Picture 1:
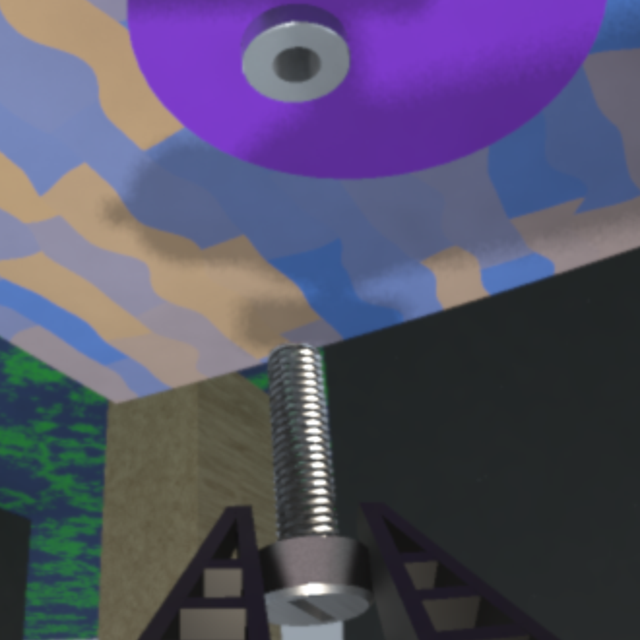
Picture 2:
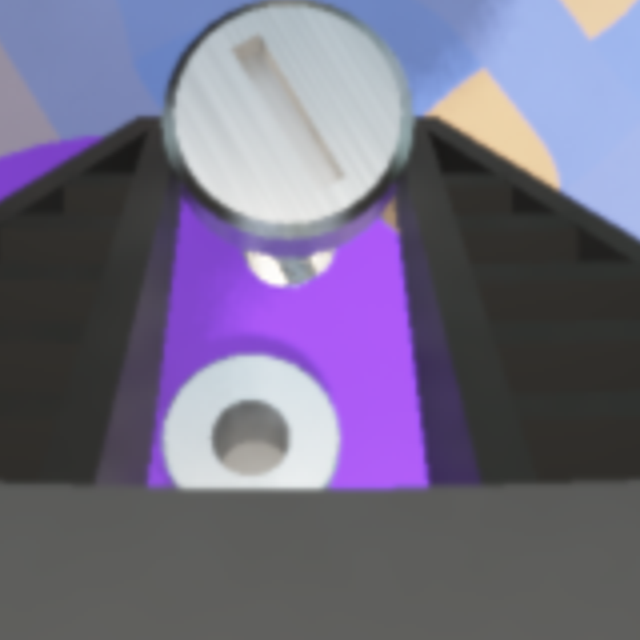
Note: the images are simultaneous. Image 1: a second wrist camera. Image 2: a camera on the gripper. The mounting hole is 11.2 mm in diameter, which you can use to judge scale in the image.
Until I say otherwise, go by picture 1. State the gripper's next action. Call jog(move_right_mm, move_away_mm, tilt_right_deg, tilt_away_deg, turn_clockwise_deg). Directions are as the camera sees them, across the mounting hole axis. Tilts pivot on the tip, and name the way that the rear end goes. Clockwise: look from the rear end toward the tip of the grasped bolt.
jog(5.9, -3.8, -1, 8, 0)
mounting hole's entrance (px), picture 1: [296, 65]
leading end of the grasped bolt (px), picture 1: [293, 356]
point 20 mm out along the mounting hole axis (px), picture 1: [304, 129]
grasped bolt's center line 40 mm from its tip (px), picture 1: [309, 565]
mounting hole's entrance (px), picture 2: [250, 437]
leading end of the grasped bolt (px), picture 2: [288, 239]
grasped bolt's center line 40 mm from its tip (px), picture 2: [288, 138]
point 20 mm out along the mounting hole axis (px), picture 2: [247, 404]
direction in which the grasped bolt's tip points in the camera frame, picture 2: [0.00, 0.35, 0.94]
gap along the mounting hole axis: 70.9 mm
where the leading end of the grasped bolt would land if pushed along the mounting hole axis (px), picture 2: [288, 405]
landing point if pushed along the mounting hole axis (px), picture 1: [272, 79]

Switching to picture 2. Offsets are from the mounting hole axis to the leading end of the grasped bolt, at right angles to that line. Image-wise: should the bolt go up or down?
Down

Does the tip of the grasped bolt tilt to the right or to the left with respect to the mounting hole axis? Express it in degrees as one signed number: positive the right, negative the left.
+0.1
